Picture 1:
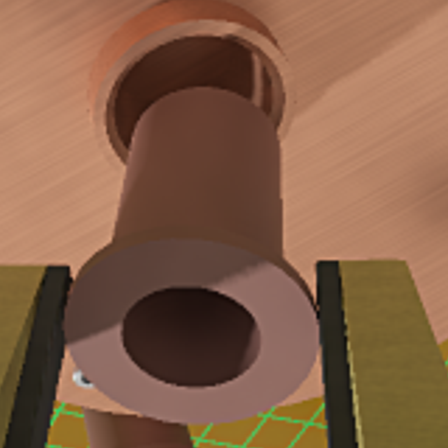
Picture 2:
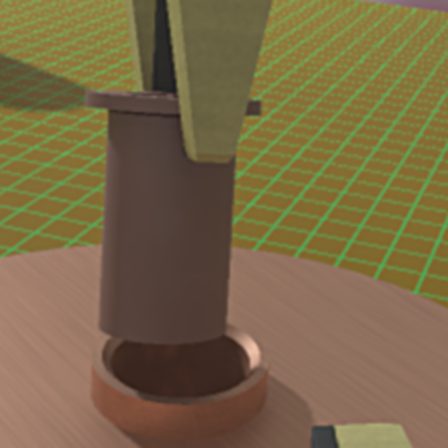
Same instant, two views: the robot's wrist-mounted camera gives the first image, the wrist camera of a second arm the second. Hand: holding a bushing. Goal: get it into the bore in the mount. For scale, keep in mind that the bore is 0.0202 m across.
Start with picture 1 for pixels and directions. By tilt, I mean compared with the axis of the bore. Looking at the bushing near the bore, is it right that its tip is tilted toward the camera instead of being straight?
No

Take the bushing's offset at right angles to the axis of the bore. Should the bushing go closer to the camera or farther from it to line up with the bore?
Closer

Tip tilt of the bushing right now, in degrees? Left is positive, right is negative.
-14°

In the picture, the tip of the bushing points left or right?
right
